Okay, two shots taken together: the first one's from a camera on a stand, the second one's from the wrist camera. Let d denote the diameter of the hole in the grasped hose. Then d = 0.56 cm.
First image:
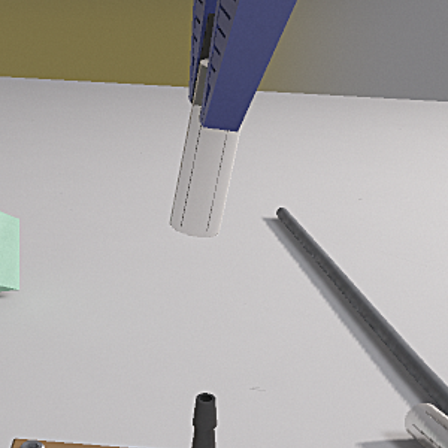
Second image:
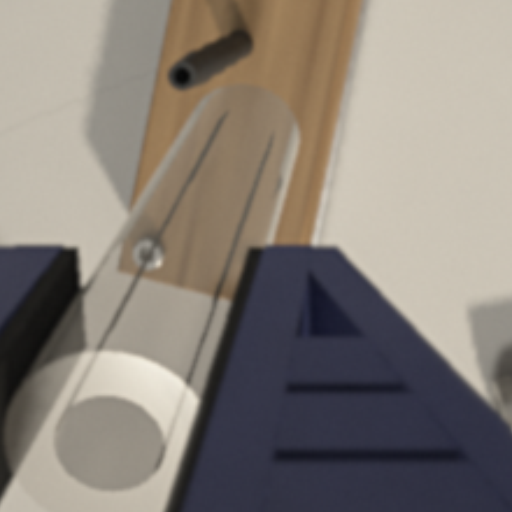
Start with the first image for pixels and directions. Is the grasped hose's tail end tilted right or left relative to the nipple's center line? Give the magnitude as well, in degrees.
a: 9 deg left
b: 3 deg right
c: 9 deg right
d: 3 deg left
c
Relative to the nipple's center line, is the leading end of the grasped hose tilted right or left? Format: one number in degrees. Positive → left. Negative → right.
9
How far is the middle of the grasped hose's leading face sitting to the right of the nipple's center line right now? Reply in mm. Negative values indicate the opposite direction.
-3.8
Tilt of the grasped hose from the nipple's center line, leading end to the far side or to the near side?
near side
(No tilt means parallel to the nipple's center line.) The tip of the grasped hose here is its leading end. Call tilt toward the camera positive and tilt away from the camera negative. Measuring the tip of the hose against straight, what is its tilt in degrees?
+7°
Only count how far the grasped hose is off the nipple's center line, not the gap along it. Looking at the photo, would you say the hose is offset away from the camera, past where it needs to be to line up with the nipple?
Yes
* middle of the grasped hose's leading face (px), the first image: (194, 228)
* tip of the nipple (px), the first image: (205, 398)
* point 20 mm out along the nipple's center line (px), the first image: (209, 314)
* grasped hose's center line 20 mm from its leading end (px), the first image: (212, 136)
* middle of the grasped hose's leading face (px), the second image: (244, 134)
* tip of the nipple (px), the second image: (181, 76)
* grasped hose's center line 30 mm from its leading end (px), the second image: (140, 373)
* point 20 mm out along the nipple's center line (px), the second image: (114, 113)
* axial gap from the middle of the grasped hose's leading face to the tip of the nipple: 30.5 mm
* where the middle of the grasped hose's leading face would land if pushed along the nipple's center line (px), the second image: (309, 70)
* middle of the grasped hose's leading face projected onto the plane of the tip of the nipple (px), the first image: (189, 353)
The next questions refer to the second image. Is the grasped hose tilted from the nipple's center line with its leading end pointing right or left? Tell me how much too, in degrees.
left, 5 deg
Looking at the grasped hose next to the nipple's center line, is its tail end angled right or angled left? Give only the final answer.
right
